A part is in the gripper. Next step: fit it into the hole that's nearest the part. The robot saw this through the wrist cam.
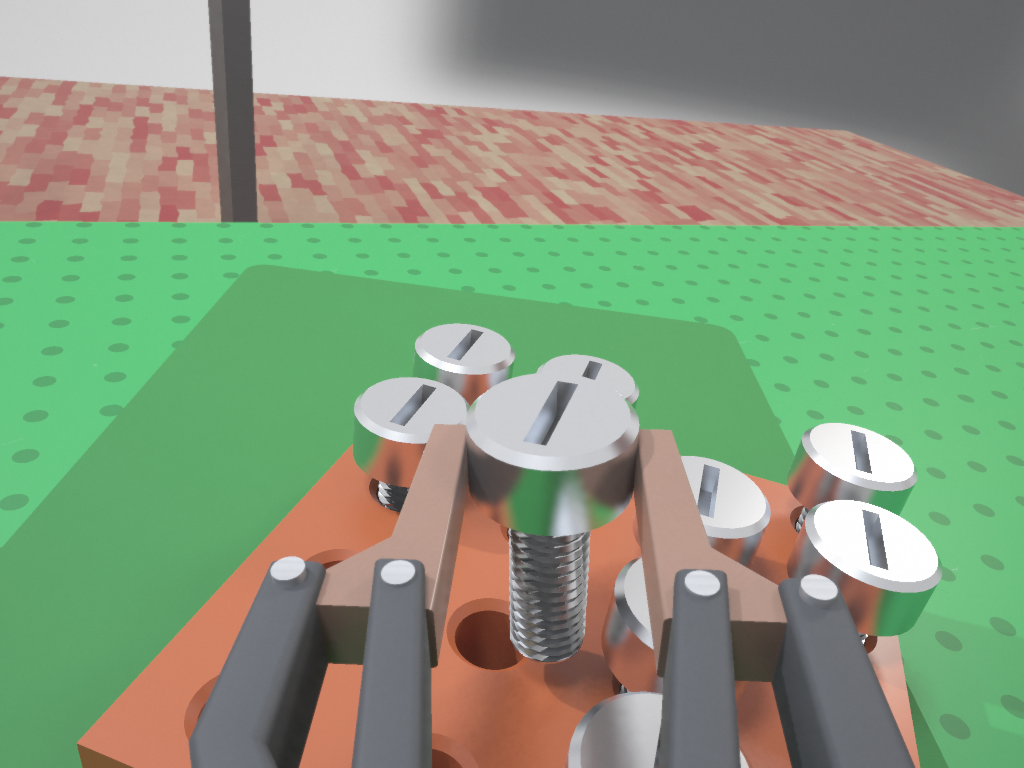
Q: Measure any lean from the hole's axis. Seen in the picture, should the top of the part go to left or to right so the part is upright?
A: right
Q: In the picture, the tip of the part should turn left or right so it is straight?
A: left
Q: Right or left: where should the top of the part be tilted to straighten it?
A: right
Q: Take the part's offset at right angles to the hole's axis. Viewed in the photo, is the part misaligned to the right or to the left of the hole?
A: Right
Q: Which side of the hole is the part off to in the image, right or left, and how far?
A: Right, 11.7 mm
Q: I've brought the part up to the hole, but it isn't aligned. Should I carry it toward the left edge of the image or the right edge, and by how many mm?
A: The left edge, 11.7 mm
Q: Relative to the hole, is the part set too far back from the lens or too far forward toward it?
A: Too far forward toward the lens, 5.4 mm.
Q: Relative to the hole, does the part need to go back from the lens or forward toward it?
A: Back from the lens, 5.4 mm.
